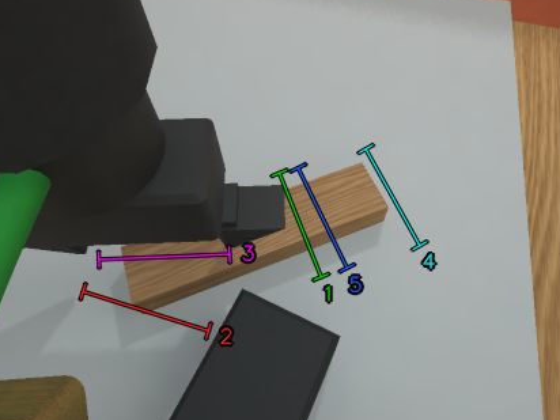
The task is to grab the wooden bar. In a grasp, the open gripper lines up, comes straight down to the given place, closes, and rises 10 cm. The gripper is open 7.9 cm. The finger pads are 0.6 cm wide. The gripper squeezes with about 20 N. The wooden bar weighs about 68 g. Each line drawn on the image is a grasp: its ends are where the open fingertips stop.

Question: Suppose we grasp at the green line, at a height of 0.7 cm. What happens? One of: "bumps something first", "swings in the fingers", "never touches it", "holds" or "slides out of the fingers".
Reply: holds
